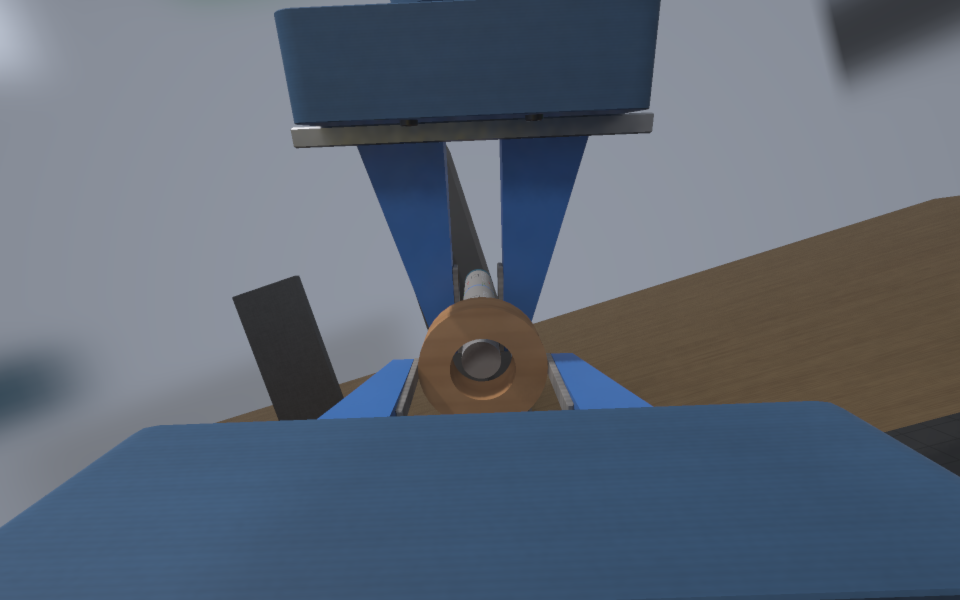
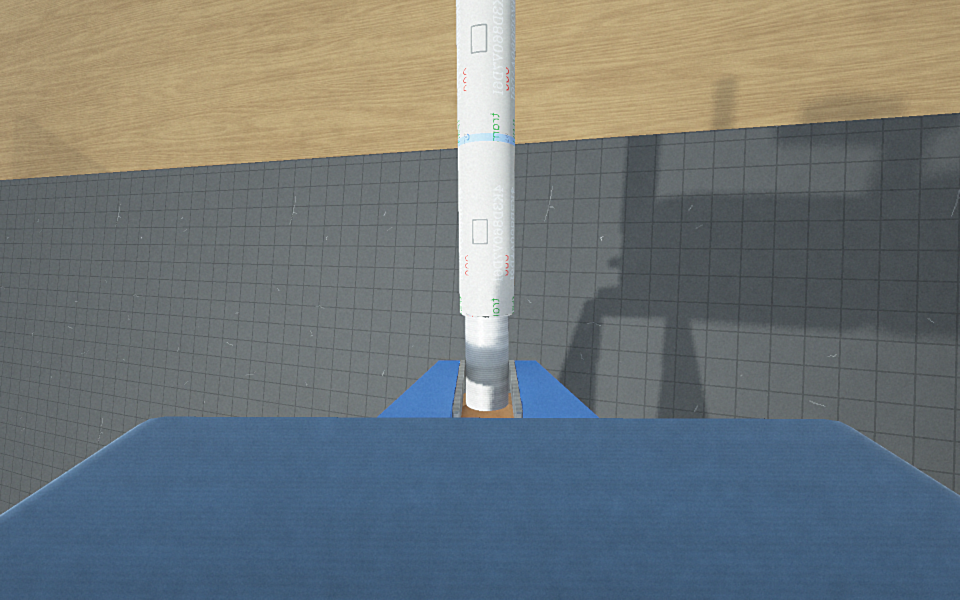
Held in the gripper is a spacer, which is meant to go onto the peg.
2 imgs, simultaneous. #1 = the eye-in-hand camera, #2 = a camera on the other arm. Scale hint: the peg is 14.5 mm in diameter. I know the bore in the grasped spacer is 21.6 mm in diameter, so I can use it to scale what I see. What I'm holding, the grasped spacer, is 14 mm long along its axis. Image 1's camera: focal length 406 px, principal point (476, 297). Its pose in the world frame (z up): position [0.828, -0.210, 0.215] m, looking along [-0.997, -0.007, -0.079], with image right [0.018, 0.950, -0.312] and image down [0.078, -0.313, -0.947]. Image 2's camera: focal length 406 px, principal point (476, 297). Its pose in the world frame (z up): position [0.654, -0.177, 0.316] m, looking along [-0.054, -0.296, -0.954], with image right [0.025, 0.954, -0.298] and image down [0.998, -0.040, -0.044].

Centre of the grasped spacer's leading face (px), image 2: (488, 413)
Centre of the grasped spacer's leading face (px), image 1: (482, 353)
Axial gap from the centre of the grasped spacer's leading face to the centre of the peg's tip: 2.3 mm
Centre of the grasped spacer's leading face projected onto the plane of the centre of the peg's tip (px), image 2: (488, 406)
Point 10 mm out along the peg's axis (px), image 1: (481, 372)
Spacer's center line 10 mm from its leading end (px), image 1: (482, 365)
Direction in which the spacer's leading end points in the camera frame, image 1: [0.00, -0.25, 0.97]
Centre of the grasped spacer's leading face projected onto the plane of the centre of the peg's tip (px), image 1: (482, 351)
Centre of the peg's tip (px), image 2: (487, 402)
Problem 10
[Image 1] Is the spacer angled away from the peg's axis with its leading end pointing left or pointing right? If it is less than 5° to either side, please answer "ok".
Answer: ok
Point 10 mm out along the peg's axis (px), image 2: (487, 430)
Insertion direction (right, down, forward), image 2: [-0.01, -0.99, -0.12]
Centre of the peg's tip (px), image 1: (481, 360)
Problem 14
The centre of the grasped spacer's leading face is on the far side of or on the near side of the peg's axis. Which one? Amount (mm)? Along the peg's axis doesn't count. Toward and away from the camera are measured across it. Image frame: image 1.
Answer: Near side, 3.5 mm
